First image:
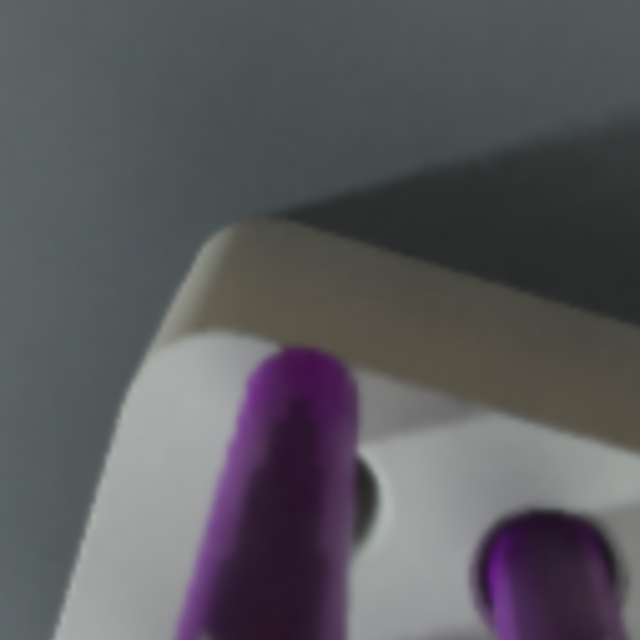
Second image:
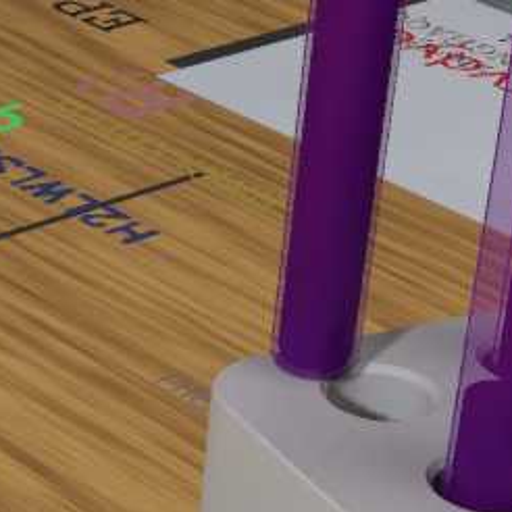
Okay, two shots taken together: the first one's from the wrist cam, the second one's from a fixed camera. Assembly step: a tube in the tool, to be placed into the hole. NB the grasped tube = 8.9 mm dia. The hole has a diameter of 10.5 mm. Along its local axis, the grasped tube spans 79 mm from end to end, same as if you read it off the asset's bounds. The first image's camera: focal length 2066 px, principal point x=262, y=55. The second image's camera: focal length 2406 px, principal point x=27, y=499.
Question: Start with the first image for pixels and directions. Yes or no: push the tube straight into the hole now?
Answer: No. Move the tube 1.9 mm right and 7.9 mm away from the camera. Then guide it straight in.

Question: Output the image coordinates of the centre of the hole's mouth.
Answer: x=312, y=506

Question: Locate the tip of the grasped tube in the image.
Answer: x=301, y=401

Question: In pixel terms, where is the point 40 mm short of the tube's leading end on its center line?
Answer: x=271, y=580

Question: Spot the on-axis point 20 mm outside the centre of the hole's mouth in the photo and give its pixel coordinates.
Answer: x=301, y=597

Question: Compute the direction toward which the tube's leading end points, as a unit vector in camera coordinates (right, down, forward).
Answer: [0.06, -0.09, 0.99]

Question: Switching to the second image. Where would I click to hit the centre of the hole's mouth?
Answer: x=380, y=391

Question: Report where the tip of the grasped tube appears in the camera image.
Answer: x=313, y=361

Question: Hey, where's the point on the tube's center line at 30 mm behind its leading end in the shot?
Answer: x=348, y=77

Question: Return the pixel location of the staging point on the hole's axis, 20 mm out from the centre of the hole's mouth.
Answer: x=407, y=204

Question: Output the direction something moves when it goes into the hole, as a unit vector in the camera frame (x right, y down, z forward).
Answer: [-0.05, 0.86, 0.52]

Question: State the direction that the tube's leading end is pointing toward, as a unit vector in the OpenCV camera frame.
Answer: [-0.05, 0.86, 0.52]

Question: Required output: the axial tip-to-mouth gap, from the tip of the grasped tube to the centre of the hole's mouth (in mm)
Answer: 0.2 mm

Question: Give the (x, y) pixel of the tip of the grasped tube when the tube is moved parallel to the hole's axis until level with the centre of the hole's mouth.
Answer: x=313, y=363

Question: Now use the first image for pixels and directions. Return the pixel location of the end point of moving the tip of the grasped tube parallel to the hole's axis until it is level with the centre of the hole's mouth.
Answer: x=301, y=400

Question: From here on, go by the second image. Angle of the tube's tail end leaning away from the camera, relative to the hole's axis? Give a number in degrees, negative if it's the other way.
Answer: 0
